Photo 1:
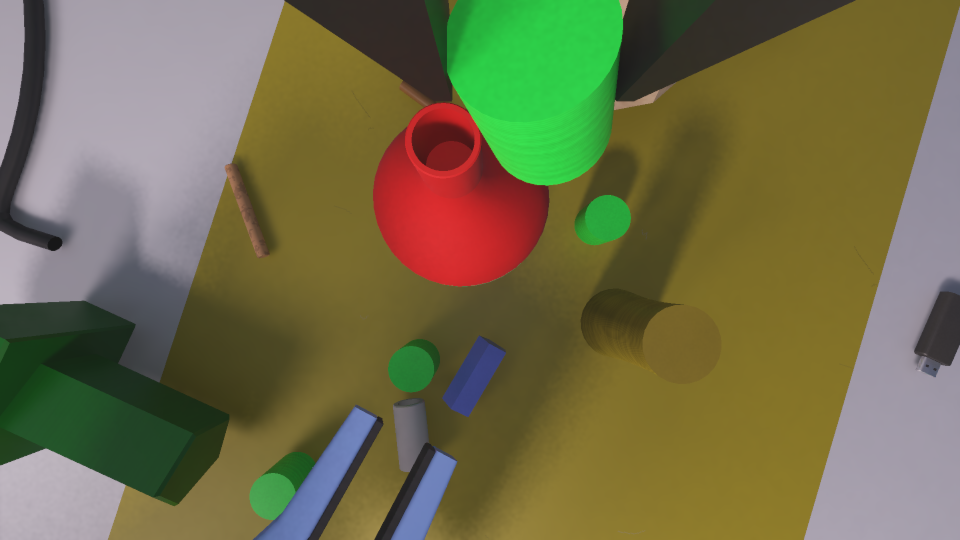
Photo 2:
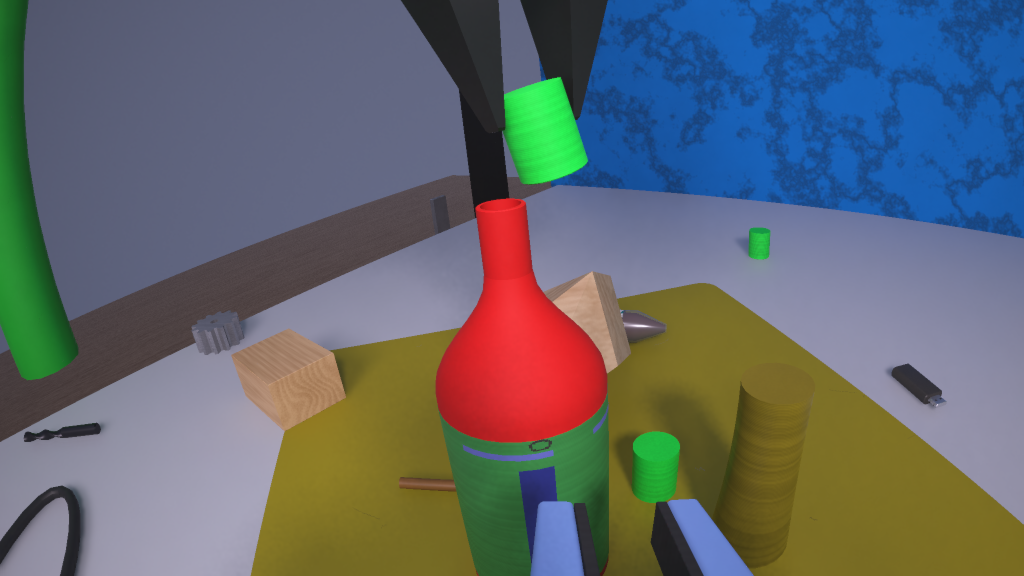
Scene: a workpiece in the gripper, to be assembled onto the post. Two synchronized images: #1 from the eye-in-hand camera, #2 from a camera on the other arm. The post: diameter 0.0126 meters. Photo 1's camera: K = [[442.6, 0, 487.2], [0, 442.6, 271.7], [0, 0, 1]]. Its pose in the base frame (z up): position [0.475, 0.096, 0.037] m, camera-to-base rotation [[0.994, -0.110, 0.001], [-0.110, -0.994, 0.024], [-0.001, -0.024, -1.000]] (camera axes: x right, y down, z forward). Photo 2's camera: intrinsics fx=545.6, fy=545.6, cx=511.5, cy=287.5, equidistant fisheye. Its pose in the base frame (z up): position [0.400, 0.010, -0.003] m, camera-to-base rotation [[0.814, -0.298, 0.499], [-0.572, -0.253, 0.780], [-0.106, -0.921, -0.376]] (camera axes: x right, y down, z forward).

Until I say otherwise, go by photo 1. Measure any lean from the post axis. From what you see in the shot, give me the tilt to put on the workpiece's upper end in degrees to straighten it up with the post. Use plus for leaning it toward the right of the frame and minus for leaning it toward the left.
13°
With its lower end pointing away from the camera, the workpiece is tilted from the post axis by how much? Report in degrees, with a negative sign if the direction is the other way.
-4
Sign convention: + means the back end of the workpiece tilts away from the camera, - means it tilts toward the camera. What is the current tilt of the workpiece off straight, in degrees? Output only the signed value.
+4
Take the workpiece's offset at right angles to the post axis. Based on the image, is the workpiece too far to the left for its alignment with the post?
No
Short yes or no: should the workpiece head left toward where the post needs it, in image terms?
Yes
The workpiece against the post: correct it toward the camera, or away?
toward the camera
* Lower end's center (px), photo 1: (549, 126)
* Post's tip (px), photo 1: (443, 139)
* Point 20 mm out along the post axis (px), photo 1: (425, 84)
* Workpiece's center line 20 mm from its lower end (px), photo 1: (532, 49)
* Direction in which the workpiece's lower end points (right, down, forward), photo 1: [0.23, 0.09, 0.97]
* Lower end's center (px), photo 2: (554, 171)
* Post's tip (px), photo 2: (500, 204)
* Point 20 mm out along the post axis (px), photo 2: (491, 123)
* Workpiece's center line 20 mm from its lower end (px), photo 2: (529, 98)
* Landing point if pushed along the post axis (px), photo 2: (556, 191)
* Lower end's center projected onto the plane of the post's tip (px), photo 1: (544, 138)
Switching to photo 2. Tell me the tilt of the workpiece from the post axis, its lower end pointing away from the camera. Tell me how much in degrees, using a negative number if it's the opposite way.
+3
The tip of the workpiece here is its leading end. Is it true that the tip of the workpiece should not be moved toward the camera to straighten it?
No
